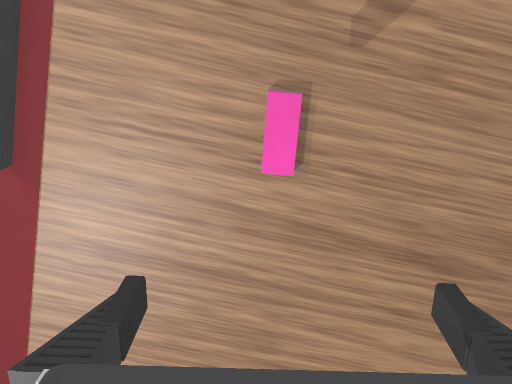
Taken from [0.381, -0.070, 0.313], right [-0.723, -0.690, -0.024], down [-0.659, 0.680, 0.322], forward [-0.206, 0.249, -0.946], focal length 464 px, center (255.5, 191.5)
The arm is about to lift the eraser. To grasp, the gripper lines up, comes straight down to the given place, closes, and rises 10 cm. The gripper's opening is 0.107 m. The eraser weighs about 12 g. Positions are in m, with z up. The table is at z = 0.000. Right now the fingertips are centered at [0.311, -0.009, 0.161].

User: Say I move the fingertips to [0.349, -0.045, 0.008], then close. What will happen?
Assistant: It's held firmly, and lifts cleanly.

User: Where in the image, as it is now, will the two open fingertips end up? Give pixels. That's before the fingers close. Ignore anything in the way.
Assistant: [193, 98] and [357, 101]

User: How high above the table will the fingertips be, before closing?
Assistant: 0.008 m
